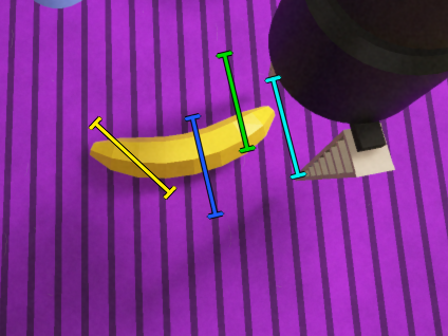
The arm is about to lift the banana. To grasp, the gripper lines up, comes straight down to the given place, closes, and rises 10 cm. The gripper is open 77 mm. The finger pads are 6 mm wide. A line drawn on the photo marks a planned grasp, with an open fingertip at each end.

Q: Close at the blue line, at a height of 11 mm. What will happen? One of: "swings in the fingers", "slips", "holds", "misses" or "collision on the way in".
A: holds
